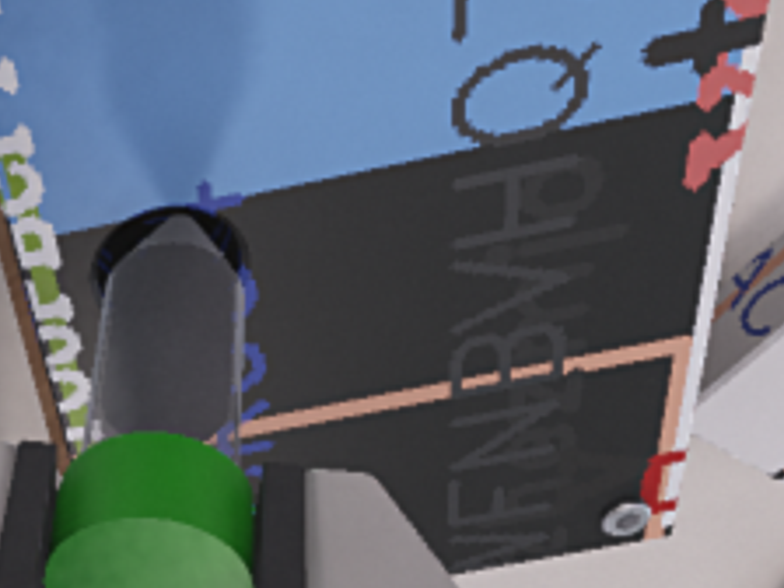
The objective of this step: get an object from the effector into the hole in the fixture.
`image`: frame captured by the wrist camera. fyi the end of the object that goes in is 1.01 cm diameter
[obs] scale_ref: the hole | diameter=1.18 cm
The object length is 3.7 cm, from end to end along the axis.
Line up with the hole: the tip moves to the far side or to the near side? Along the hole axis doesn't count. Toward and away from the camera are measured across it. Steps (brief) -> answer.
Tip at (180, 228), hole at (170, 272)
Gap along the axis ≈ 1.6 mm
Pushed straight in, it lands at (177, 216)
Its miss has a component of 52.4 px to the near side
Scale that way ≈ 10.32 px/mm
Offset = 52.4 / 10.32 = 5.1 mm
Final answer: far side
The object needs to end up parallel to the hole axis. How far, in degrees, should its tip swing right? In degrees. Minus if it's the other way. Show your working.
Tip at (180, 228)
30 mm back along its center line: (155, 508)
If it were straight, that would be at (248, 506)
The difference has a component of 90.9 px left
At about 16.41 px/mm, that's 90.9 / 16.41 = 5.5 mm
Its rear end leans asin(5.5 / 30) = 11° that way, so its tip points right
Final answer: -11
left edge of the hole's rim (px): (99, 290)
